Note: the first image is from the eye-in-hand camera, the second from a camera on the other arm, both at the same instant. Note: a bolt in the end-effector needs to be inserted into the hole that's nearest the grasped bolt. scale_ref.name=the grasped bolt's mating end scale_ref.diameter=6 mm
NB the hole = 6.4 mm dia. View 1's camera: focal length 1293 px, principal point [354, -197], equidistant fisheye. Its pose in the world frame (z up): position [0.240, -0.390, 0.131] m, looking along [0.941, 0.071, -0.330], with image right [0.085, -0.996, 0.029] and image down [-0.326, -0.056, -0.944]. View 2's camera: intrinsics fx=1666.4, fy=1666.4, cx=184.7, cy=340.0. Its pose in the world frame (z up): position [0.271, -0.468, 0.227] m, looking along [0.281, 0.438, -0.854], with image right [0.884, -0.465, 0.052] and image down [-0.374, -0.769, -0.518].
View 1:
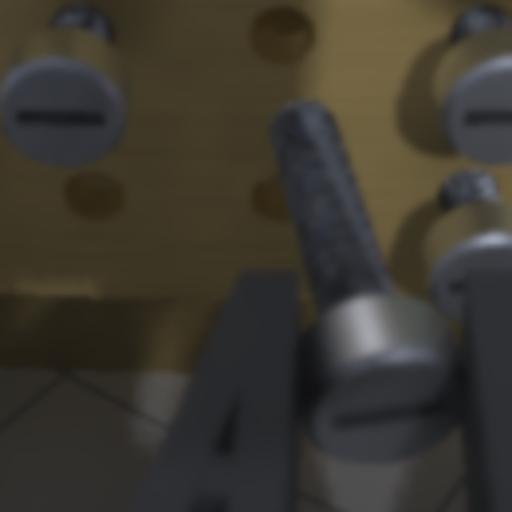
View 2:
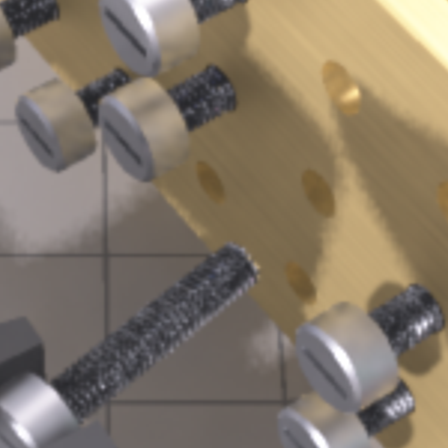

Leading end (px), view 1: [302, 125]
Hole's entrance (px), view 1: [282, 35]
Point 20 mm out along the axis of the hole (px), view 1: [286, 156]
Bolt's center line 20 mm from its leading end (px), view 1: [346, 271]
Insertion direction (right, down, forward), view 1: [-0.06, -0.33, 0.94]
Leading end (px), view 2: [242, 262]
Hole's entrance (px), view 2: [319, 193]
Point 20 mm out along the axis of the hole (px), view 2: [181, 274]
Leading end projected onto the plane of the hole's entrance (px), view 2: [325, 213]
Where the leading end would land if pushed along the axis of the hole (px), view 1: [298, 54]
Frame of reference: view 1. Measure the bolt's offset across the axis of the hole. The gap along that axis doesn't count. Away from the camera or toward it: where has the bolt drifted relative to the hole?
Away from it
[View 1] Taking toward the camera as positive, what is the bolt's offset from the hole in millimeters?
-2 mm
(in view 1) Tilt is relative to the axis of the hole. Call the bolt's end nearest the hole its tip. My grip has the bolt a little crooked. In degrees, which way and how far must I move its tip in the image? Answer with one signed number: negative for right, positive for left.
-8°
